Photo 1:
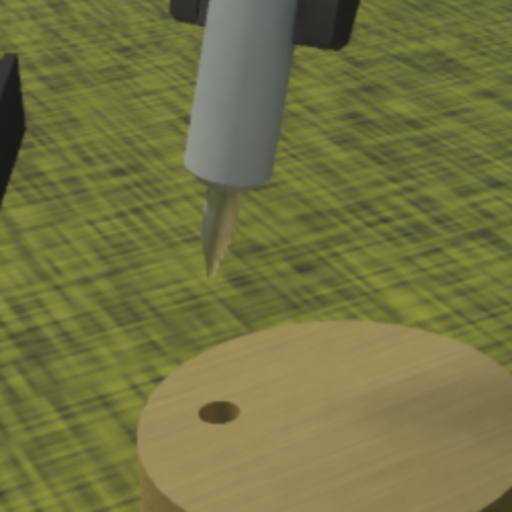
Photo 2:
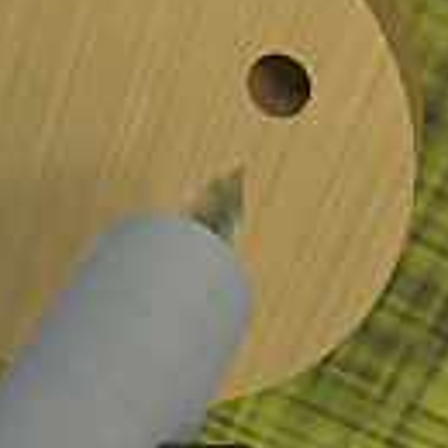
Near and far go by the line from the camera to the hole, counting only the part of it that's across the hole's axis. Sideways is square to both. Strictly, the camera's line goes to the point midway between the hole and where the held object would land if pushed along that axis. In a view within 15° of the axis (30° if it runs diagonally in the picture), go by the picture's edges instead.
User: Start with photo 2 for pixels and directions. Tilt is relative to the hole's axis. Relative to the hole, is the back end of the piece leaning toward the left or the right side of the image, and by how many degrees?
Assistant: Toward the left side, 3 degrees
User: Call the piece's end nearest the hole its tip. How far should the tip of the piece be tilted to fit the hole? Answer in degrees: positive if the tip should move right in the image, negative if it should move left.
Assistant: -3°
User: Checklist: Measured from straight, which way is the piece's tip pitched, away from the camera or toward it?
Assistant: The tip is pitched 11° toward the camera.
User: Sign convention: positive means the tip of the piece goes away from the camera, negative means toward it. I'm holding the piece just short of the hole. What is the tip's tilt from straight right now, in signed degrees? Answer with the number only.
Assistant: -11
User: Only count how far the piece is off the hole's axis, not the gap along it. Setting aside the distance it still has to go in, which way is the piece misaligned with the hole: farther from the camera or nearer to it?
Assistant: Nearer
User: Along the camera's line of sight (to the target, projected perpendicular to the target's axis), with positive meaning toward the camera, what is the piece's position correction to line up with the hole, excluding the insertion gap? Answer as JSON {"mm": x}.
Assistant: {"mm": -0.7}
